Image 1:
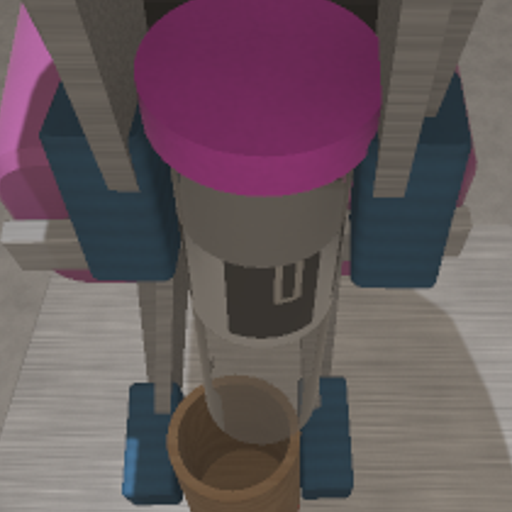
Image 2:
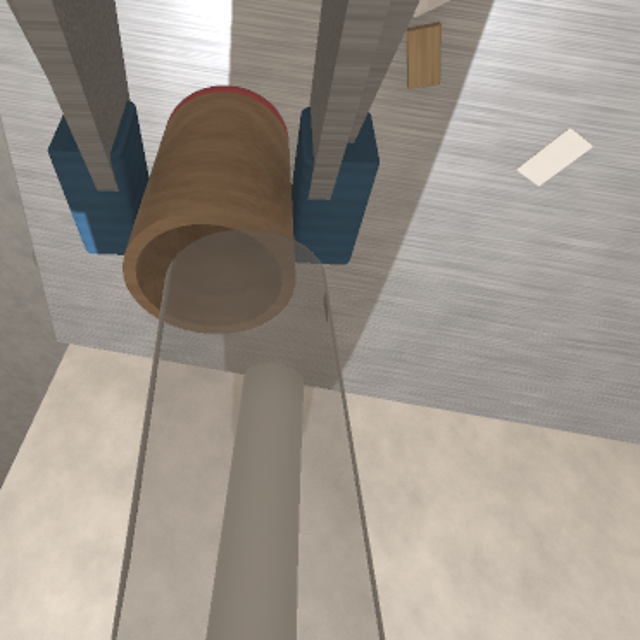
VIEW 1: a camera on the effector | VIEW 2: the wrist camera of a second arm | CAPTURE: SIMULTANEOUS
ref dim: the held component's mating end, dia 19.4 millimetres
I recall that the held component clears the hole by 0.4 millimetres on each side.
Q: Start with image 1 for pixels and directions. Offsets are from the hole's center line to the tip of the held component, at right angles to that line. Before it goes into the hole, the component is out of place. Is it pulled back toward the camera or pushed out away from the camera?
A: Pushed out

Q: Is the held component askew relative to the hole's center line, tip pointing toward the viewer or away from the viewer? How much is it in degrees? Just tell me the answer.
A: 2.4° away

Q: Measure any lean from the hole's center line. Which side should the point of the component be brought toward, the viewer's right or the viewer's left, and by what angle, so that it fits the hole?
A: The viewer's right, 2.3°

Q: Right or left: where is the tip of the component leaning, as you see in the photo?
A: left
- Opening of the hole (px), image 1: (233, 434)
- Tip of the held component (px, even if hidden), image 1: (261, 393)
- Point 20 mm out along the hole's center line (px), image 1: (224, 382)
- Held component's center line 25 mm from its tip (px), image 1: (261, 322)
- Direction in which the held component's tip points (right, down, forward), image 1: [-0.04, 0.57, 0.82]
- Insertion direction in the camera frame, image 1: [0.01, 0.60, 0.80]
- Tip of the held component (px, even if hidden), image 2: (245, 282)
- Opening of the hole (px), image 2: (208, 280)
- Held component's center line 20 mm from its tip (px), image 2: (246, 444)
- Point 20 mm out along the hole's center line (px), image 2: (191, 415)
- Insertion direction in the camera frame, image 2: [0.05, -0.68, 0.74]
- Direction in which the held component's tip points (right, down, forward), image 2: [0.01, -0.70, 0.71]
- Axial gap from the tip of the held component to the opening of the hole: 0.005 m
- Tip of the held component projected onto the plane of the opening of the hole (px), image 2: (247, 253)
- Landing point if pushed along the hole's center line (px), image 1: (262, 405)
